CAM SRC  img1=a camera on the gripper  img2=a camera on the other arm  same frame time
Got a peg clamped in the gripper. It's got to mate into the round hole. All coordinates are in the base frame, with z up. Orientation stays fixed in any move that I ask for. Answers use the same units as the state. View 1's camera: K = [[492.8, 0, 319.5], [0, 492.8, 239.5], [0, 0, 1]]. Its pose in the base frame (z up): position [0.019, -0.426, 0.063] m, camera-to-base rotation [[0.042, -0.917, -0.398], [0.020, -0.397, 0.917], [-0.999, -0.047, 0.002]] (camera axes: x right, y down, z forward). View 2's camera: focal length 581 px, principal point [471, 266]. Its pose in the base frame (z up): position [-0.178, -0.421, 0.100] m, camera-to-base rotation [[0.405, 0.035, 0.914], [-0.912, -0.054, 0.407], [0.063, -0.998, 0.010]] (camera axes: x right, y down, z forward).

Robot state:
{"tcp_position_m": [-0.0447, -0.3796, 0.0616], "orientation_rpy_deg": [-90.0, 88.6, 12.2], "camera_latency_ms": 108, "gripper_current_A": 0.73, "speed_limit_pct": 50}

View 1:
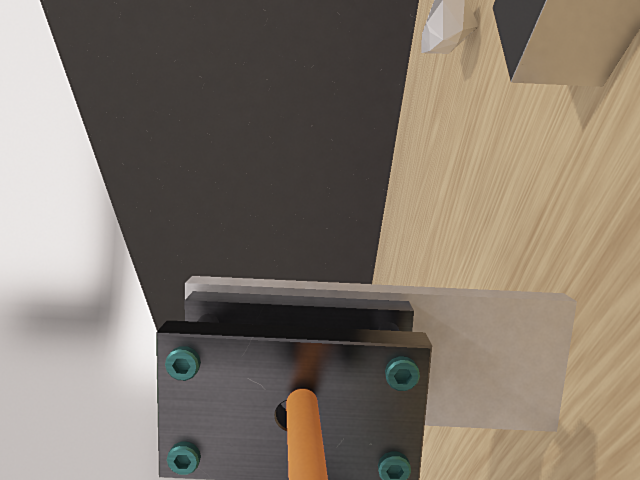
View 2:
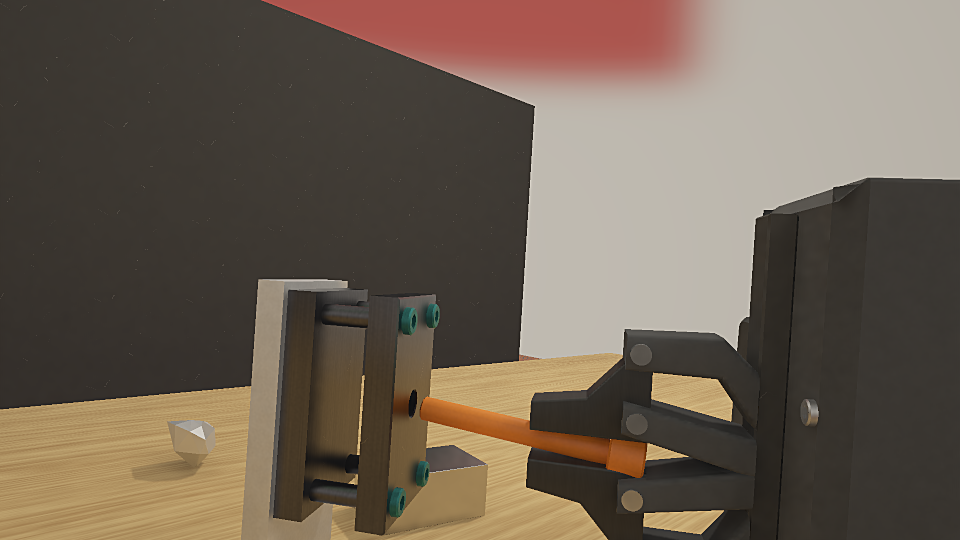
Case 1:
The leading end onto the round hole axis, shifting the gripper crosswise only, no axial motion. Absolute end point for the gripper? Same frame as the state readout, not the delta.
[-0.0487, -0.3805, 0.0634]
